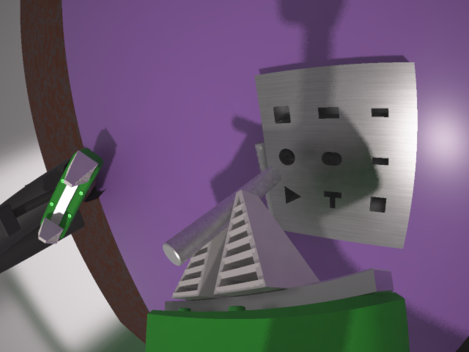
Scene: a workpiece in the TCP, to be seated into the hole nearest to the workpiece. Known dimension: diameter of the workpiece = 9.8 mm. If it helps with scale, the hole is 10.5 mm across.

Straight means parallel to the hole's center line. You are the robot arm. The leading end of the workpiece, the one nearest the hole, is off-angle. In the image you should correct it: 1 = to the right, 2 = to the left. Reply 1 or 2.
2
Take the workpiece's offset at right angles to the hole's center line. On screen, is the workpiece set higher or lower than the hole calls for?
lower
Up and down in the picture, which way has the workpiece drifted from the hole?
Down
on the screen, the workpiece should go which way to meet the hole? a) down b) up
b
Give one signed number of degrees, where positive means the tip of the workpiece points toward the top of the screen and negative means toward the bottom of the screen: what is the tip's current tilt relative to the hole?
4
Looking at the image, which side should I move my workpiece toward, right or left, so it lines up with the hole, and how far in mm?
Left, 2.1 mm
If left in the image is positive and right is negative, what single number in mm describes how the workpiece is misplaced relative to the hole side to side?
-2.1 mm
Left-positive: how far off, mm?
-2.1 mm
